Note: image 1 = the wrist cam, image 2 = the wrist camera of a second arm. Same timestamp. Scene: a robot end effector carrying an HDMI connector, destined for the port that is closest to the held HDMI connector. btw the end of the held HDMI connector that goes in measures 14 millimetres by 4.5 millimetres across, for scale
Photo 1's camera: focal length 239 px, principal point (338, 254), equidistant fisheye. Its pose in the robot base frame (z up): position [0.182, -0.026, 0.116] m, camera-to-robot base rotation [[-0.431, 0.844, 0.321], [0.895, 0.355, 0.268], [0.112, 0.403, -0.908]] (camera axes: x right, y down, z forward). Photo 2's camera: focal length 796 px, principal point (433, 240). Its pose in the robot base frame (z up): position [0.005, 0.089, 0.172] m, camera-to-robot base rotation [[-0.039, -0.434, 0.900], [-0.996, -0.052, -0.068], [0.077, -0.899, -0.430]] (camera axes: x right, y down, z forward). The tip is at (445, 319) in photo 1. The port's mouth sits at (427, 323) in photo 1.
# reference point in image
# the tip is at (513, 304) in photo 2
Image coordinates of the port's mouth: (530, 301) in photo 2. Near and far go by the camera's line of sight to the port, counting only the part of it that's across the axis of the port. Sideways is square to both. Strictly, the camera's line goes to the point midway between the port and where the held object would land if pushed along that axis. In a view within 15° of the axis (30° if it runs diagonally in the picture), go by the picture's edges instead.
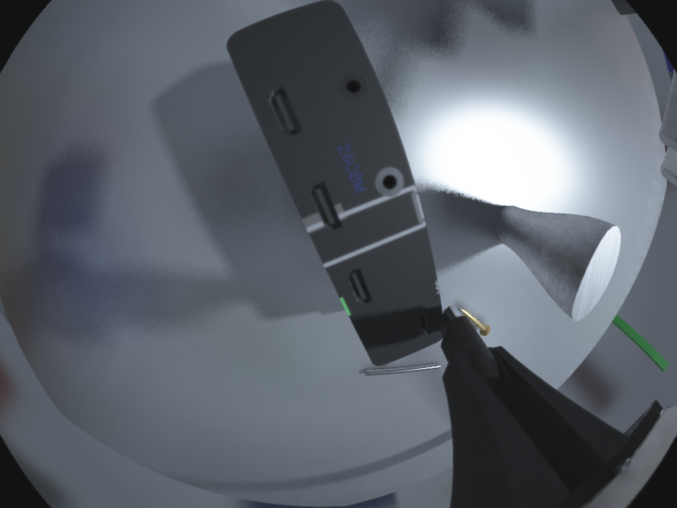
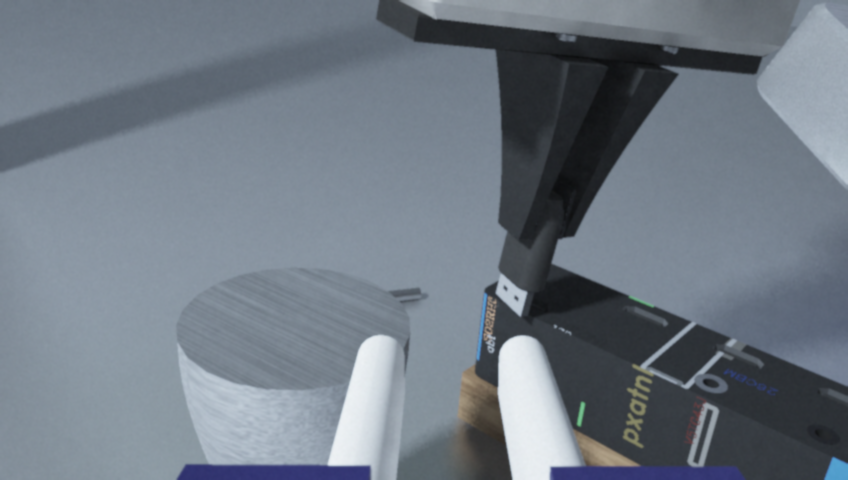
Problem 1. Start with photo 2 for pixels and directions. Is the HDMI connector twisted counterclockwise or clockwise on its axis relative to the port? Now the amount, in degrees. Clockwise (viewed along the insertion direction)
22 degrees clockwise
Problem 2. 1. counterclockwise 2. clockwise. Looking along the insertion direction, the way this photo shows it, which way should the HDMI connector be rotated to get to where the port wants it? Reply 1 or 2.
1
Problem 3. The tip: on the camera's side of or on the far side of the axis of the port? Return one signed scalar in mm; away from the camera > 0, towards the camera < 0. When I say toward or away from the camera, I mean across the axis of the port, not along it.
-6
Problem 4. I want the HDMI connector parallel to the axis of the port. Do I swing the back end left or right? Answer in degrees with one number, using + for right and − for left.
-6
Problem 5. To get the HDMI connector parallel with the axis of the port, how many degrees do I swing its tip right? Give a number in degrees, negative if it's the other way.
6
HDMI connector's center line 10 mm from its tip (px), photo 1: (454, 334)
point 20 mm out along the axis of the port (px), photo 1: (448, 357)
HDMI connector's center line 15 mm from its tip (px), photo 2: (525, 261)
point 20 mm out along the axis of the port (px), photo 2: (539, 244)
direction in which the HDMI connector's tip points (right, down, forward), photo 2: [-0.19, 0.90, 0.40]
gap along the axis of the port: 1 mm
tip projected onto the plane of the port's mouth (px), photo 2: (513, 308)
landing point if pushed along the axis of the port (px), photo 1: (444, 317)
